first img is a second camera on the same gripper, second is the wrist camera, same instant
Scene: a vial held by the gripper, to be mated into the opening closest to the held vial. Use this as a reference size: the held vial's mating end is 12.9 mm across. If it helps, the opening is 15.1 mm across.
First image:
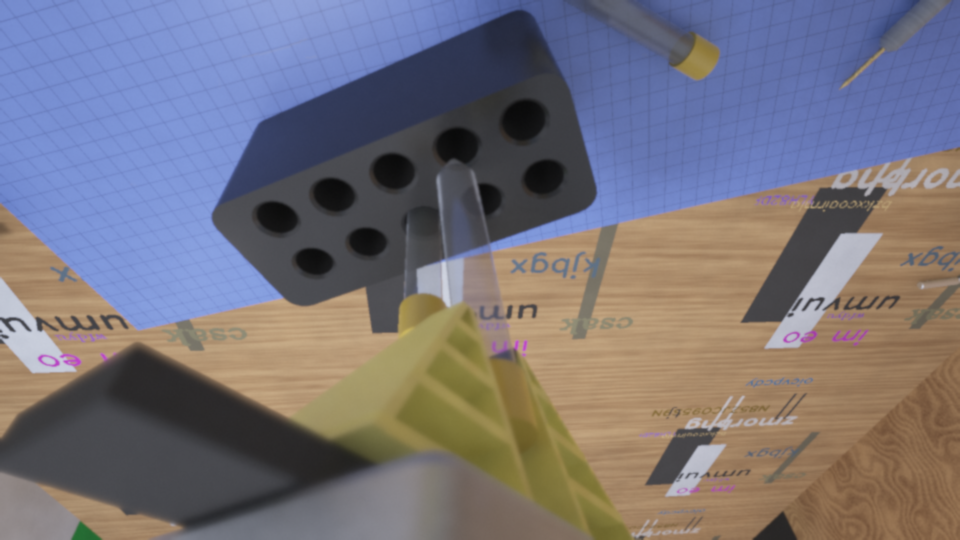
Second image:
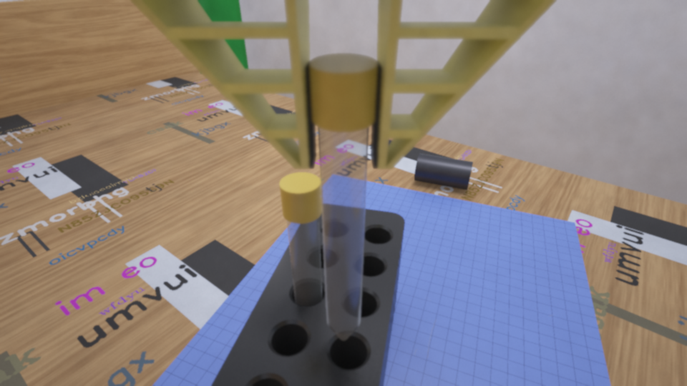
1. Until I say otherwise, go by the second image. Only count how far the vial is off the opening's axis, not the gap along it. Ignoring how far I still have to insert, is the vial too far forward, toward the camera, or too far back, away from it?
It's too far back.

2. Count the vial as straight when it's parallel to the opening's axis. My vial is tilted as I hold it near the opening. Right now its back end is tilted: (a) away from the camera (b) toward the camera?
b

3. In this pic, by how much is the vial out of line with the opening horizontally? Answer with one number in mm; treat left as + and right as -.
+2.0 mm

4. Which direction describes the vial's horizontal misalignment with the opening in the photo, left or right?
Left
